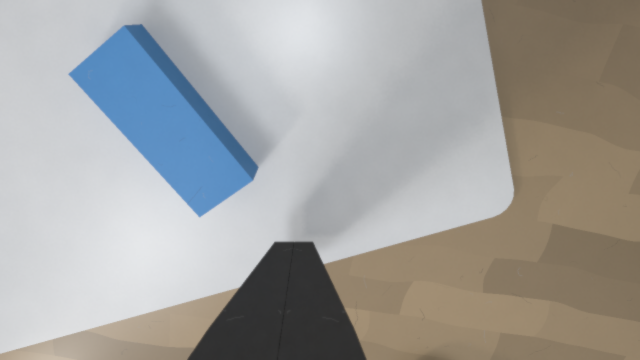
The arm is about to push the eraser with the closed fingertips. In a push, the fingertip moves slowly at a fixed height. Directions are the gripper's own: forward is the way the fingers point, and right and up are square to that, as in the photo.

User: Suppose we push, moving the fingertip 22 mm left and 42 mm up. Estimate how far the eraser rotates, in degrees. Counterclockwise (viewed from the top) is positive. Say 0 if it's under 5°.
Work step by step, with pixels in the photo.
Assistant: The push goes from (294, 254) to (225, 146).
In the photo, it goes mostly up.
The center of mass is at (171, 124).
The push's line passes right of the center of mass.
Pushing up, right of the center of mass, turns it counterclockwise.
Answer: 12
